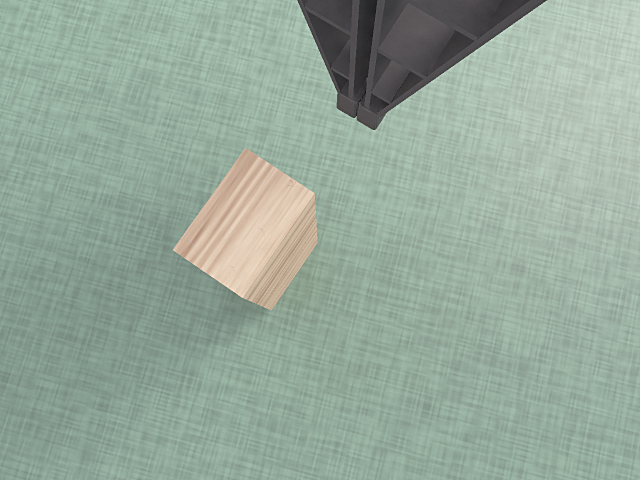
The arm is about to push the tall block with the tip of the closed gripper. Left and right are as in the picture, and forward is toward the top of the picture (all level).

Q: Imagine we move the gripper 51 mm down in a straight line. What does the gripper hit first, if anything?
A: Nothing
